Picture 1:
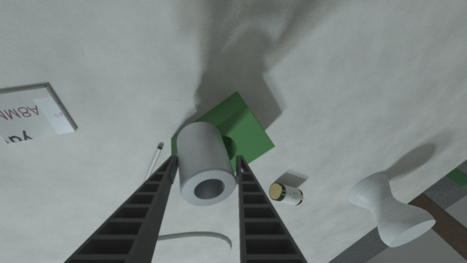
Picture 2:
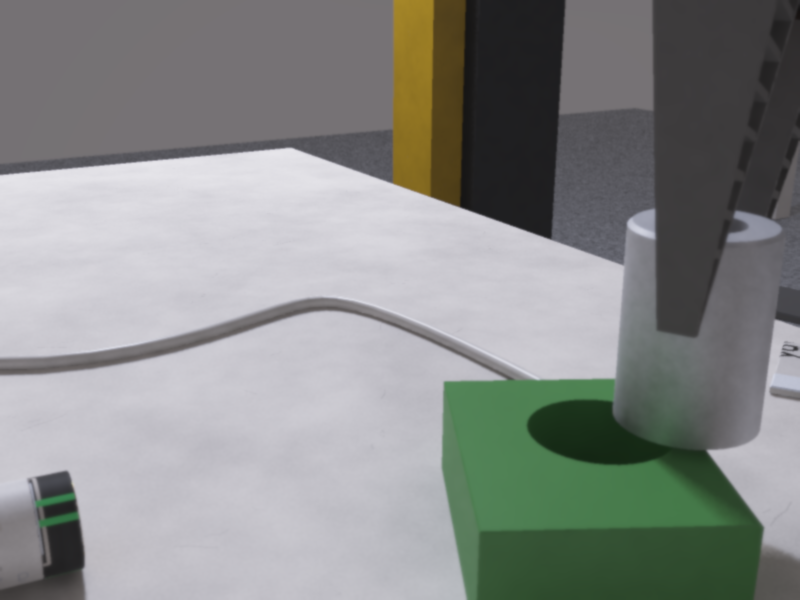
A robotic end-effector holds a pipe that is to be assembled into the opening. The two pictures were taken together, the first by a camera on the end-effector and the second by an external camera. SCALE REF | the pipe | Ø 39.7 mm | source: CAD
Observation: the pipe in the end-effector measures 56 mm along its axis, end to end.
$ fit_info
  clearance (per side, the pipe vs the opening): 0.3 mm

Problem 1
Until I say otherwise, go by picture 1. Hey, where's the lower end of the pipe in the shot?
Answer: [199, 140]

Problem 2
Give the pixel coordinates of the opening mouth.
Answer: [217, 151]

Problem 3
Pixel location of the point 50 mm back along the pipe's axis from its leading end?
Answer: [208, 183]

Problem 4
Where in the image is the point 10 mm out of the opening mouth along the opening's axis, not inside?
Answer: [219, 158]

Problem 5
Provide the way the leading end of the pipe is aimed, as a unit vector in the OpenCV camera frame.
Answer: [-0.26, -0.58, 0.77]

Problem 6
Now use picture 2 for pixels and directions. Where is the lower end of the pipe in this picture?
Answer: [685, 417]

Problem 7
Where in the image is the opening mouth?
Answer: [600, 429]

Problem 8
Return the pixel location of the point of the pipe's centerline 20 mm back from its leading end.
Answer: [692, 350]

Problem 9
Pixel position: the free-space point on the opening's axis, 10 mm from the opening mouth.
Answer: [602, 396]

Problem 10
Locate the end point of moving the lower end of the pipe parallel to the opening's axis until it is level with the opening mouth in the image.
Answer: [684, 423]

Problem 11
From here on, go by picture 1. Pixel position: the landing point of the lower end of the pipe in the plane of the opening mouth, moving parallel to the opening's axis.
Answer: [199, 139]

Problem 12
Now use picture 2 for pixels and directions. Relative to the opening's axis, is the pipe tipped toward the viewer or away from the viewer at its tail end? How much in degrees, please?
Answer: 0 degrees

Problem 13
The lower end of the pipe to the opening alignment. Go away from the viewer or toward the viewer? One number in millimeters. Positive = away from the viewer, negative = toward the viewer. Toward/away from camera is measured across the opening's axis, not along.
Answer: -10.9

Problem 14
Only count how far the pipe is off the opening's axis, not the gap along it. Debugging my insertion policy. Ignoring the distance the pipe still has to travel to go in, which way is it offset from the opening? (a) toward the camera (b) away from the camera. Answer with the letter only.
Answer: b

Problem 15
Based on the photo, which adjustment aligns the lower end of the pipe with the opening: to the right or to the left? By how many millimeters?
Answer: left, 22.4 mm

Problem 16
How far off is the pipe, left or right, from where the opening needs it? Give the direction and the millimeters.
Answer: 22.4 mm right
